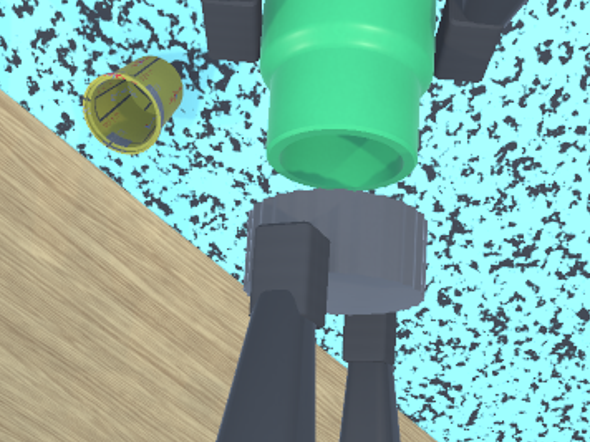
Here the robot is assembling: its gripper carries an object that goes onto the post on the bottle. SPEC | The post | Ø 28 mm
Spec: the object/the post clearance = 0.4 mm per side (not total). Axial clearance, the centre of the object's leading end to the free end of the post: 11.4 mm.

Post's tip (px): (341, 163)
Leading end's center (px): (337, 222)
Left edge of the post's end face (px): (268, 159)
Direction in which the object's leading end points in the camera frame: [0.06, -0.99, 0.14]
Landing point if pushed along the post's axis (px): (341, 163)

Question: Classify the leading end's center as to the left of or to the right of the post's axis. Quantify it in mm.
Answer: 0.0 mm
